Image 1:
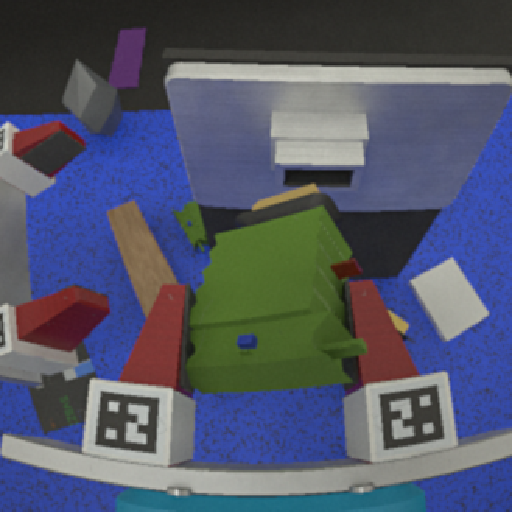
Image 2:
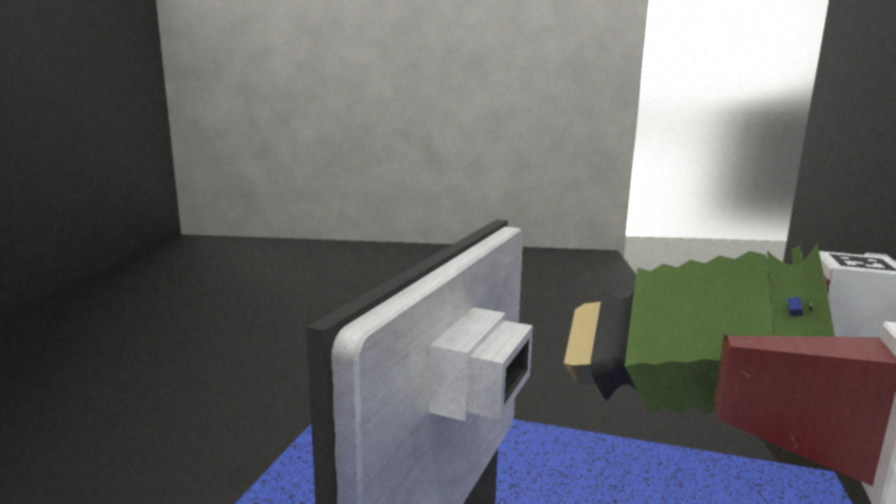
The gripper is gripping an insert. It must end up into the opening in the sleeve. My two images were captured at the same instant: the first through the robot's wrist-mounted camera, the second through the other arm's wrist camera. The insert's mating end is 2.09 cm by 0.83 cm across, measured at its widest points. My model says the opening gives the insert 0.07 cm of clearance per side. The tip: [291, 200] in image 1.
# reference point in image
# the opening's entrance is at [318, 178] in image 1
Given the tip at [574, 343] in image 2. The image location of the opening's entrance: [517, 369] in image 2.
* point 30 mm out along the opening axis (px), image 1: [319, 257]
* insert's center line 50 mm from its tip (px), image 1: [263, 344]
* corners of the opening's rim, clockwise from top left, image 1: [286, 170], [351, 171], [347, 185], [286, 184]
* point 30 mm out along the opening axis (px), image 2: [618, 390]
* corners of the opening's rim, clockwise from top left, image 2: [528, 341], [526, 369], [505, 400], [506, 370]
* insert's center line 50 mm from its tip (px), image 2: [785, 326]
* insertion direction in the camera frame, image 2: [-0.91, -0.12, 0.39]
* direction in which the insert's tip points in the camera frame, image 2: [-0.83, 0.16, 0.54]
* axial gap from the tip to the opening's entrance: 18 mm
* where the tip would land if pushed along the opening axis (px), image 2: [509, 332]
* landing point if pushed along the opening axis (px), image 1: [292, 151]
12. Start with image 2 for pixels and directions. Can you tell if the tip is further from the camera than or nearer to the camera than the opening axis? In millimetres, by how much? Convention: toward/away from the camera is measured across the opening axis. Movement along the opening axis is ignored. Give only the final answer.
nearer, 16 mm
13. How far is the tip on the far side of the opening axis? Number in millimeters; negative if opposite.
-16
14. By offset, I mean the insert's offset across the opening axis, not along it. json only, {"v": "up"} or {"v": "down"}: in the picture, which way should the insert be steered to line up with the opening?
{"v": "down"}
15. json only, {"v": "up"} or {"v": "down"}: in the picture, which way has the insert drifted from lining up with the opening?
{"v": "up"}
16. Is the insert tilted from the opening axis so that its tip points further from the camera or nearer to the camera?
further
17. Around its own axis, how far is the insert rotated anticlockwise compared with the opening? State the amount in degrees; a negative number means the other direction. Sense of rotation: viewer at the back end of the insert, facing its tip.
30
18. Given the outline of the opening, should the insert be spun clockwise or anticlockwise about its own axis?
clockwise
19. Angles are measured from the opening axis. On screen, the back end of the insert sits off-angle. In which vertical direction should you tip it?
Down
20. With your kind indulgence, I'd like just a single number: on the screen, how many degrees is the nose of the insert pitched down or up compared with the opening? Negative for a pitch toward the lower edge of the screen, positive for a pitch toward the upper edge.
-14°
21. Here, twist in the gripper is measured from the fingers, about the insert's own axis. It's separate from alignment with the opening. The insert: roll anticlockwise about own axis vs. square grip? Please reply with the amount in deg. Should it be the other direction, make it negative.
28
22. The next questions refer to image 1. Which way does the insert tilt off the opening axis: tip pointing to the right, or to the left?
right
